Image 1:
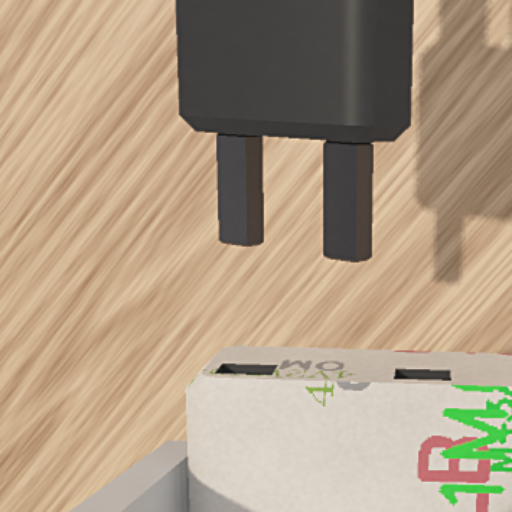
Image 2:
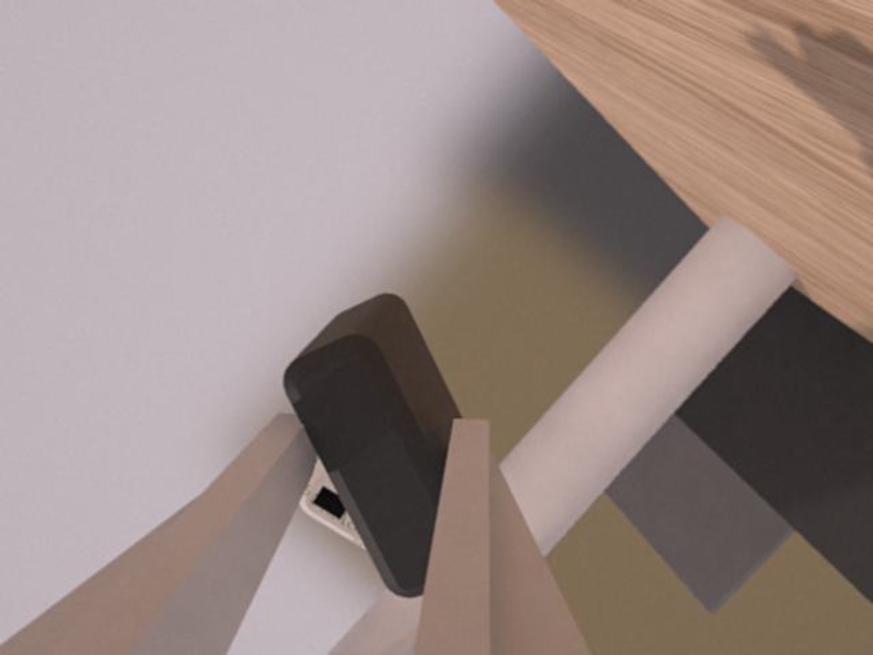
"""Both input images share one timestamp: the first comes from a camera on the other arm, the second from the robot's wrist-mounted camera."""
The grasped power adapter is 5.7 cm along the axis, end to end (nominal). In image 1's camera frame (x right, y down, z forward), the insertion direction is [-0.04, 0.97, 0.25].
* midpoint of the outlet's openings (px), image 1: (334, 371)
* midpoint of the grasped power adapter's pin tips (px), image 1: (292, 251)
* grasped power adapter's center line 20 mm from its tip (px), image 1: (291, 122)
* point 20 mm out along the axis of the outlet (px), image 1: (335, 211)
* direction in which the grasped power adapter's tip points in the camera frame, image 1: [-0.04, 0.97, 0.25]
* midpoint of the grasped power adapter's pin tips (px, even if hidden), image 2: (419, 372)
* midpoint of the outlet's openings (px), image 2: (375, 529)
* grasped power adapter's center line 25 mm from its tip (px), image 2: (405, 409)
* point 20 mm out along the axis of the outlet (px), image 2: (361, 572)
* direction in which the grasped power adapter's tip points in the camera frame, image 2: [0.07, -0.20, 0.98]
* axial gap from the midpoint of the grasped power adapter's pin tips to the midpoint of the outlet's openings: 9.1 mm
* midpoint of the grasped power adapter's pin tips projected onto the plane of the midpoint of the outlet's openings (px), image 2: (423, 361)
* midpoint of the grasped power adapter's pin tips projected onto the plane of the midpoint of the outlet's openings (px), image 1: (293, 307)

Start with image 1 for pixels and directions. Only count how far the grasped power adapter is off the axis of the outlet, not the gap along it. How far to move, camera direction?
37.9 mm toward the camera.

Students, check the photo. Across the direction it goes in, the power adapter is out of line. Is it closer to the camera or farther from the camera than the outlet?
Farther

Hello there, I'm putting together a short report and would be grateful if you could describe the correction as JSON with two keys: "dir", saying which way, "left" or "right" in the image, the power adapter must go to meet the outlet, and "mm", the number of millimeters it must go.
{"dir": "right", "mm": 5.8}

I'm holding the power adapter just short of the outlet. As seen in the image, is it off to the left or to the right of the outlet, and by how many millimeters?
To the left, 5.8 mm

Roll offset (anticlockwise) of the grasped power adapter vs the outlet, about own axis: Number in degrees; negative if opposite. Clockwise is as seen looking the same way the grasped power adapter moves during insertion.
-33

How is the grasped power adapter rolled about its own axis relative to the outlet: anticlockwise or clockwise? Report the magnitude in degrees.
33° clockwise

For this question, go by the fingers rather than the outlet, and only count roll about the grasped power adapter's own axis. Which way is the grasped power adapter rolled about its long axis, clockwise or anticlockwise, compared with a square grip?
anticlockwise

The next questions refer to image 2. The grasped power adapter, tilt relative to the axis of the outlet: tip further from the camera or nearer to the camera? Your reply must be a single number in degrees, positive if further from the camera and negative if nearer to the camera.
0

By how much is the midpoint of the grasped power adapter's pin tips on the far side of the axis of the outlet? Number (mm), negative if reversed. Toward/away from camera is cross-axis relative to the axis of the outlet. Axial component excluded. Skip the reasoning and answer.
-38.3

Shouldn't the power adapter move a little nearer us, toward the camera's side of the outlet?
No
